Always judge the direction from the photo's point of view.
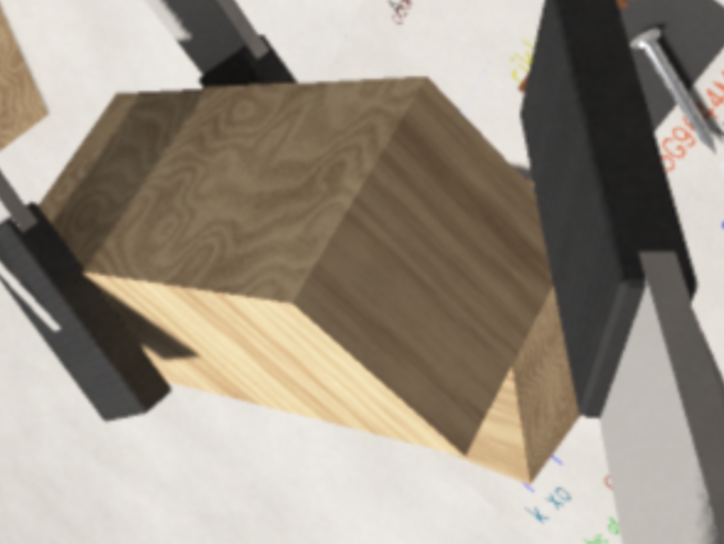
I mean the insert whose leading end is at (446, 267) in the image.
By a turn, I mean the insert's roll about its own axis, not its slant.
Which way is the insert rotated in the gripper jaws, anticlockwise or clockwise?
Anticlockwise
